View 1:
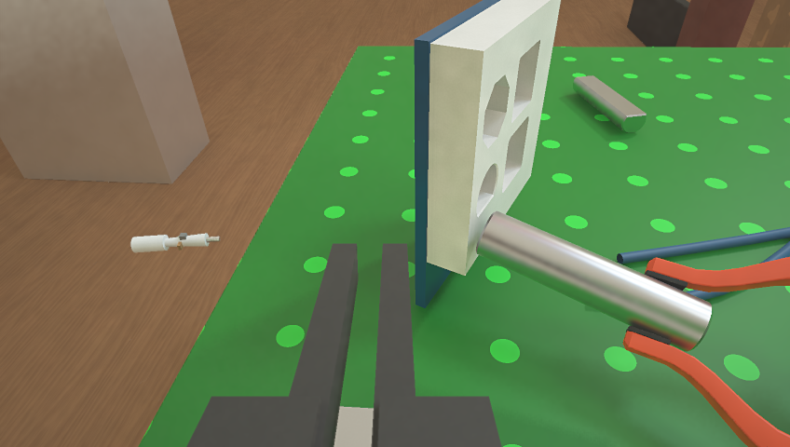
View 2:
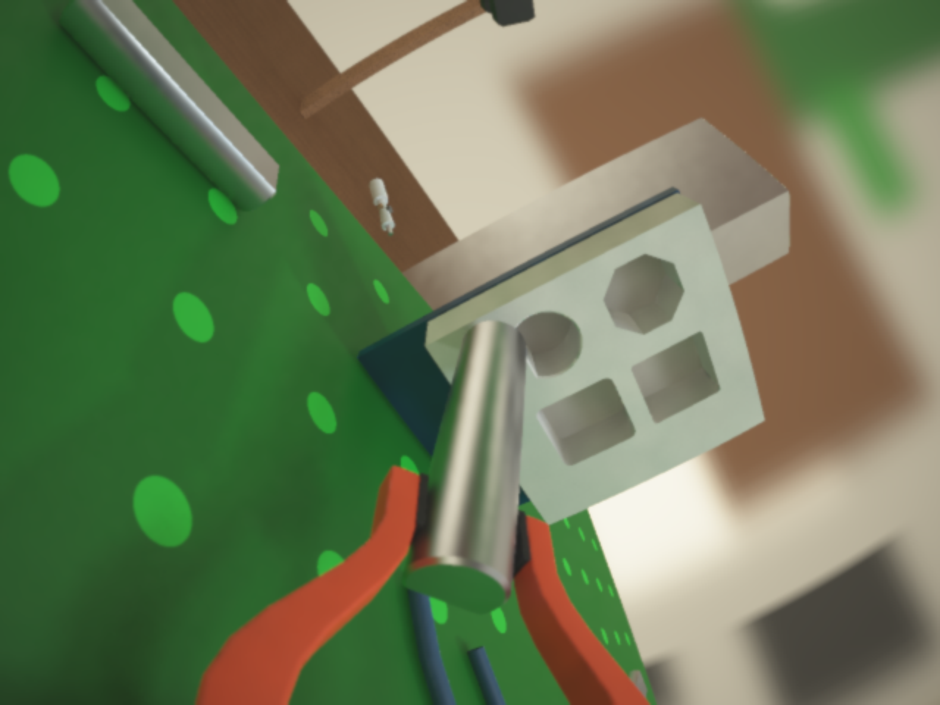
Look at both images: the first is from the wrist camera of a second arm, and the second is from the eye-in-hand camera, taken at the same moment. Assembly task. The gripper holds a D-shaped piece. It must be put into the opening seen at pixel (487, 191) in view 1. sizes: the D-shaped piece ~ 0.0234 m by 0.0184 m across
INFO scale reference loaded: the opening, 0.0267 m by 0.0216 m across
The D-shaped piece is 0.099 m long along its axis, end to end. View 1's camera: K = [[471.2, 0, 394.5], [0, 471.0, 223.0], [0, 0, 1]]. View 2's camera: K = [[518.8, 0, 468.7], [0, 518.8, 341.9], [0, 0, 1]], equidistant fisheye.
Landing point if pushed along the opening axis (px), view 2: (493, 342)
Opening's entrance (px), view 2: (545, 345)
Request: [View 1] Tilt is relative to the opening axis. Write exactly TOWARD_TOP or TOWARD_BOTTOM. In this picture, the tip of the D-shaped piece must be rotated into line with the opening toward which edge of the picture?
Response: TOWARD_BOTTOM
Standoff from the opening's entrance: 4.5 mm
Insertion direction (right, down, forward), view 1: [-0.86, -0.29, 0.42]
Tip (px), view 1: (485, 231)
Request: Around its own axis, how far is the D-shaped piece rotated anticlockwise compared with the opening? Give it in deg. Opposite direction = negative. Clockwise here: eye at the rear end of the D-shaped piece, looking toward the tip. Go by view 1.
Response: 32
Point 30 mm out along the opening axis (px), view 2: (559, 388)
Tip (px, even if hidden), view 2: (494, 348)
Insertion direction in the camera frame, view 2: [-0.02, -0.44, 0.90]
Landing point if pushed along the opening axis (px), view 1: (476, 229)
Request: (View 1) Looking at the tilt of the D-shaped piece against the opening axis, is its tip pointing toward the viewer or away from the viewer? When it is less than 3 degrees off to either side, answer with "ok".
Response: Toward
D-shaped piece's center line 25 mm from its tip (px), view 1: (533, 253)
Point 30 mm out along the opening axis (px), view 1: (549, 207)
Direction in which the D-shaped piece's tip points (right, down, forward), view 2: [0.12, -0.51, 0.85]
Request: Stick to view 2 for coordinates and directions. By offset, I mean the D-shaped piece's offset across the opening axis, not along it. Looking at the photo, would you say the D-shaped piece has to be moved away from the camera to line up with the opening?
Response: Yes
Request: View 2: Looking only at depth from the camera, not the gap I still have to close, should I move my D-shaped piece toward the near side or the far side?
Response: Toward the far side.
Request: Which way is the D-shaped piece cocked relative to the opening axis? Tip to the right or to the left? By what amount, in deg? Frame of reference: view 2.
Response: 9 degrees right
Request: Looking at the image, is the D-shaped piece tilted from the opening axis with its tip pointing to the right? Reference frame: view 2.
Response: Yes
